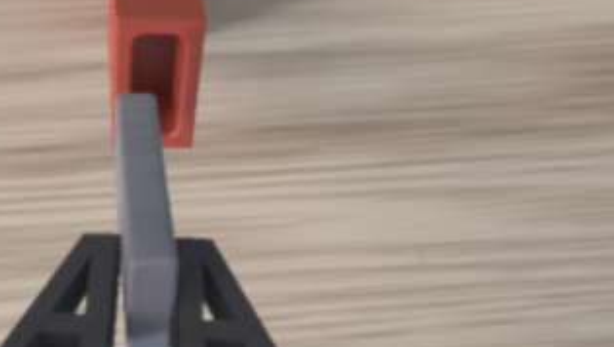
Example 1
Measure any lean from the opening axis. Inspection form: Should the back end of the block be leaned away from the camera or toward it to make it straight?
The back end should be leaned 2° away from the camera.

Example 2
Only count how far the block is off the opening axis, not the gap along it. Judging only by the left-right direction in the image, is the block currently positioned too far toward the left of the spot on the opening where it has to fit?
Yes

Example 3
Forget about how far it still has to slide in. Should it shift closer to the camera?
Yes

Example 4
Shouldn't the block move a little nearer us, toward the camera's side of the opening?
Yes
